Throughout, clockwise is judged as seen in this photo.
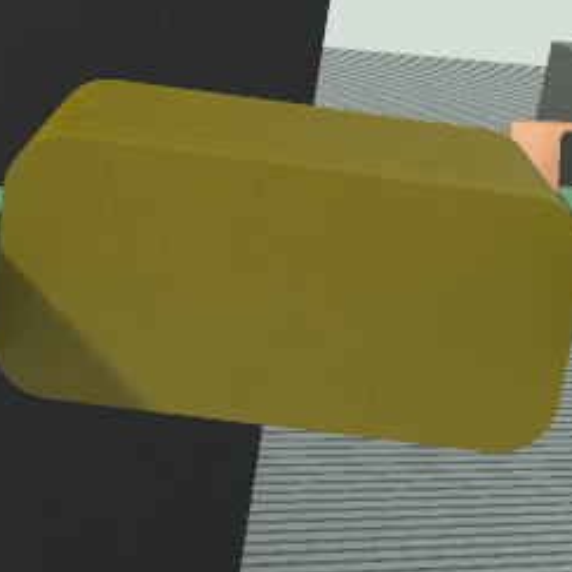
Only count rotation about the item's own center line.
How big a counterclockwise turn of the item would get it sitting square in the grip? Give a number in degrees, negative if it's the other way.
7.6

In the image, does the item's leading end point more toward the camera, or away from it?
Away
